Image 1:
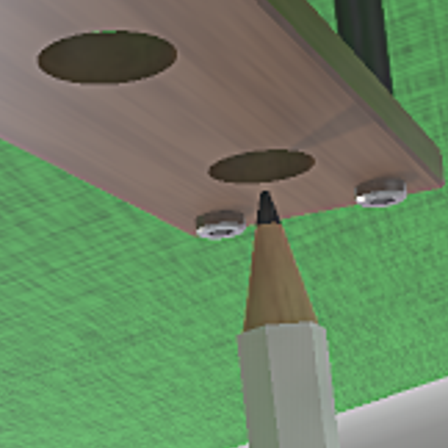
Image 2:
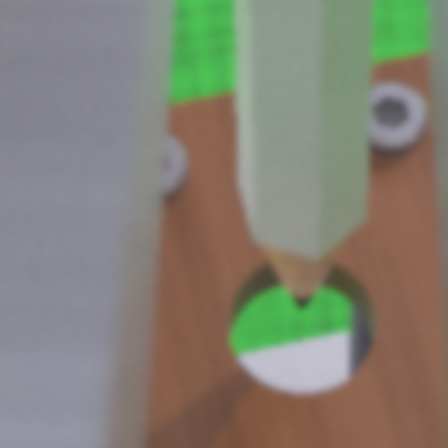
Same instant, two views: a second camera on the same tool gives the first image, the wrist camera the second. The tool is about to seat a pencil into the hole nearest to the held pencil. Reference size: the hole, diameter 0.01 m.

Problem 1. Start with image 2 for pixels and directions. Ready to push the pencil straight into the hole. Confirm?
Yes. It's lined up and straight, so slide it straight in.

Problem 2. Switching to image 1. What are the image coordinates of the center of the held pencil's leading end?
(264, 192)

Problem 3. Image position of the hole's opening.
(261, 167)

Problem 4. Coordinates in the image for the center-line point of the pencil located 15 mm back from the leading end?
(283, 351)

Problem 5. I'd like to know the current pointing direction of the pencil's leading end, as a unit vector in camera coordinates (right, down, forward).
[-0.12, -0.99, 0.06]

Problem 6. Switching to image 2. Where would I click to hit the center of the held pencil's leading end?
(302, 304)

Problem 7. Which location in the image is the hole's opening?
(302, 322)

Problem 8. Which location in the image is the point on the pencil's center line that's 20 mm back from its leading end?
(302, 143)

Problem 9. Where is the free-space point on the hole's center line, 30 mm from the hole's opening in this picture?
(304, 75)

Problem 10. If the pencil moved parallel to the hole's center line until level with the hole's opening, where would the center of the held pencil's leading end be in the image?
(302, 321)

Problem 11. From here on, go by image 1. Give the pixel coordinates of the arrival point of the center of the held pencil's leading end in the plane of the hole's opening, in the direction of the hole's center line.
(261, 167)
